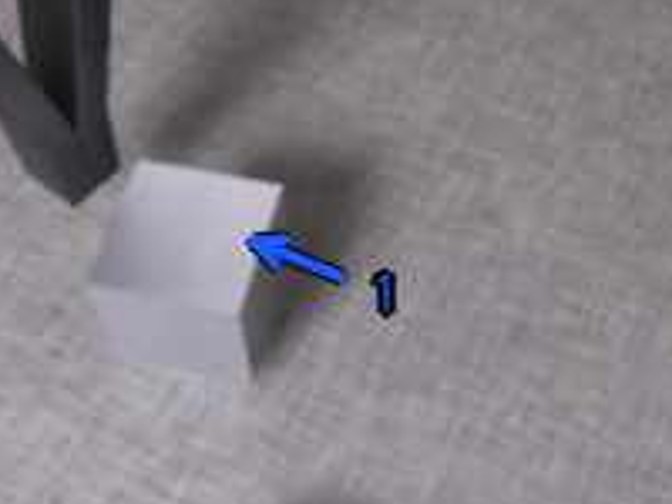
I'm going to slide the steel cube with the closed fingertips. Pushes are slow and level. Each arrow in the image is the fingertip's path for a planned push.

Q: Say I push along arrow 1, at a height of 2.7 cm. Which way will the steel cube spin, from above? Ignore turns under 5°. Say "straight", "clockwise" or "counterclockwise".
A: counterclockwise
